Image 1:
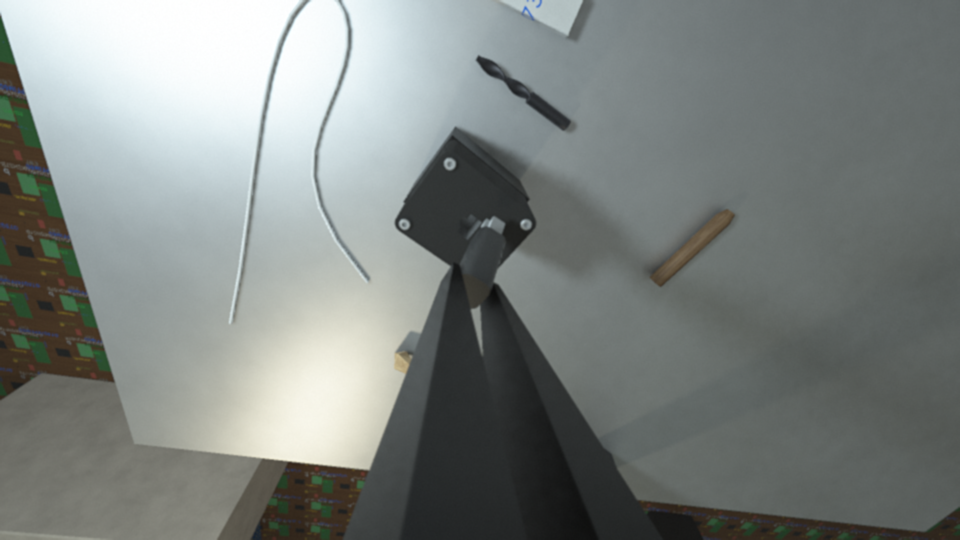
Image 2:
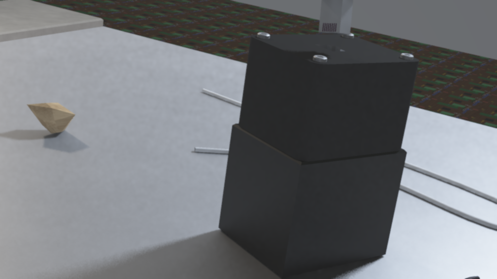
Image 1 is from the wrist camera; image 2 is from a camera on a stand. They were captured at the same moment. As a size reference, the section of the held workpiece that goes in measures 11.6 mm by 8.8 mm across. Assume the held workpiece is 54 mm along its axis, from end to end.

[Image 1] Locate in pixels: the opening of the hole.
(469, 227)

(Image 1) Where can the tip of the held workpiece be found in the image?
(493, 228)

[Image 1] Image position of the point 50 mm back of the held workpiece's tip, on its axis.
(470, 286)

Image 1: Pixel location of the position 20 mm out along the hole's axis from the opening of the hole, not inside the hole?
(468, 242)

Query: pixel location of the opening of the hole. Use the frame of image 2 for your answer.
(329, 47)

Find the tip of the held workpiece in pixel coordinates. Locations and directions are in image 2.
(334, 33)

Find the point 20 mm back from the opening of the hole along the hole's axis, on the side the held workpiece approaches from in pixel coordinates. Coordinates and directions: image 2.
(337, 2)

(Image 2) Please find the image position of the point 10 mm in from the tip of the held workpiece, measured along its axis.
(336, 9)

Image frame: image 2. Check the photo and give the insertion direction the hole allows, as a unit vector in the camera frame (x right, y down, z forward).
[-0.13, 0.94, 0.31]

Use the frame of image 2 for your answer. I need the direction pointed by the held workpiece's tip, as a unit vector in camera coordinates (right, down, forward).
[-0.09, 0.99, 0.07]

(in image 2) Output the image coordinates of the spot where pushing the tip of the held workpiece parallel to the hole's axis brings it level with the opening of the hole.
(330, 53)

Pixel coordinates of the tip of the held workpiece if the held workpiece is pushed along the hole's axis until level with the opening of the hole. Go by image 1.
(492, 222)

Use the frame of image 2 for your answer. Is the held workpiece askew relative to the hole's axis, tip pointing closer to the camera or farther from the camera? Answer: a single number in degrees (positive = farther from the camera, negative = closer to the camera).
-14

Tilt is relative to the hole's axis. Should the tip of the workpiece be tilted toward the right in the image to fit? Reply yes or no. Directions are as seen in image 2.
no

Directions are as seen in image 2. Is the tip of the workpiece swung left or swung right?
It's swung right.

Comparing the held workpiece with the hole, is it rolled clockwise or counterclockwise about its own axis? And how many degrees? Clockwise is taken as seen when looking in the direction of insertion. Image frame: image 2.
counterclockwise, 7 degrees

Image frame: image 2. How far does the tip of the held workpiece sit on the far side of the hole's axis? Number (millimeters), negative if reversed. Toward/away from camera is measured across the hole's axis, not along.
-12.4

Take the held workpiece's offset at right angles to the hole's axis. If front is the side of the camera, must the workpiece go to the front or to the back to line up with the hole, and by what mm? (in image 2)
To the back, 12.4 mm.
